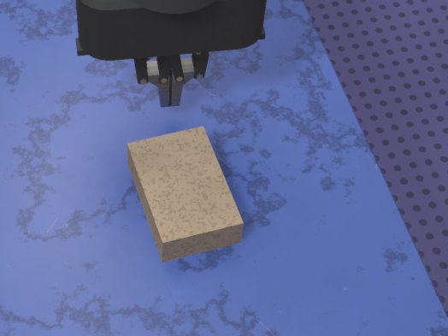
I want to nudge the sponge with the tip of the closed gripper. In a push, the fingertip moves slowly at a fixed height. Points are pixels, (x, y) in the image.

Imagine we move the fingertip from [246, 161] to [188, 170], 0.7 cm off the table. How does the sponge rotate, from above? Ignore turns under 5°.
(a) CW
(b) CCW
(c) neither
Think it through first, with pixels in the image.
In the image, it goes mostly left.
The center of mass is at [183, 192]. Projected to the push's height, it's at [182, 197].
The push's line passes above the center of mass.
Pushing left, above the center of mass, turns it counterclockwise.
Answer: b
